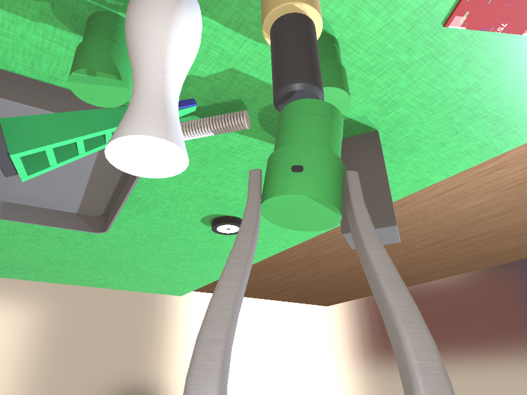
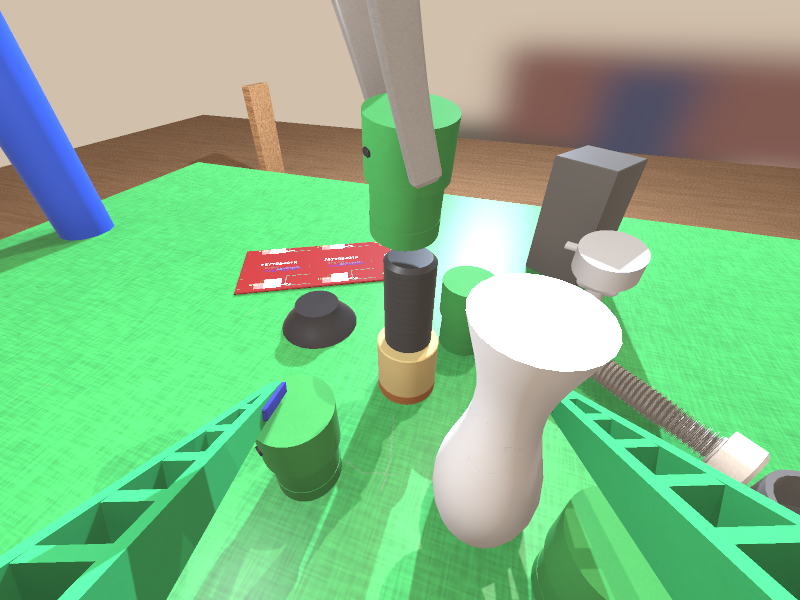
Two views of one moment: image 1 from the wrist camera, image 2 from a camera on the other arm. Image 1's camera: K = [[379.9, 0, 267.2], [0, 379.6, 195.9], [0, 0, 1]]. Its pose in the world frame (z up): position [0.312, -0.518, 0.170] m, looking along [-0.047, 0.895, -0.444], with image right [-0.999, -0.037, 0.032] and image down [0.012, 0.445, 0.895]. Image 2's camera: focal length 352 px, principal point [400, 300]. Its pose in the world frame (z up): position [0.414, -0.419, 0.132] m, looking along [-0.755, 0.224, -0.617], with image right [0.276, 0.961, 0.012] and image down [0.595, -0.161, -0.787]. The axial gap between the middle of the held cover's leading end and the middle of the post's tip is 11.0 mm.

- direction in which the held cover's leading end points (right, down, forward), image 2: [-0.04, 0.67, 0.74]
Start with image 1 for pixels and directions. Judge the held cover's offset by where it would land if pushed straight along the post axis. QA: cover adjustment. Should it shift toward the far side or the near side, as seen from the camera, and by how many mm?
Far side, 1.0 mm
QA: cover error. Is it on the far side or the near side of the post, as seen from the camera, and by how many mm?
Near side, 1.0 mm
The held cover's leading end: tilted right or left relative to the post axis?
right
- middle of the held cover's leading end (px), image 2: [404, 229]
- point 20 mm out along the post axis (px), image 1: [302, 139]
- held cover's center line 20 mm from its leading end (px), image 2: [406, 186]
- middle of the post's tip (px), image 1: [299, 104]
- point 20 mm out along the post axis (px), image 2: [412, 213]
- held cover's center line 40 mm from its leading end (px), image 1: [302, 197]
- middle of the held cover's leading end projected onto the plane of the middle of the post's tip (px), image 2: [403, 251]
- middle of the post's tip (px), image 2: [410, 256]
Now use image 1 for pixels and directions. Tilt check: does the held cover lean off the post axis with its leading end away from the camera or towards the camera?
away
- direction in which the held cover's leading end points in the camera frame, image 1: [0.14, -0.87, 0.46]
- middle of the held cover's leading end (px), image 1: [310, 120]
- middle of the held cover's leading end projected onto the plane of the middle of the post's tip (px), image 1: [308, 101]
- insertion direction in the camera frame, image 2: [-0.01, 0.79, 0.62]
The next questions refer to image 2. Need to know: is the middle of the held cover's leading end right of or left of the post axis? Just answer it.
left
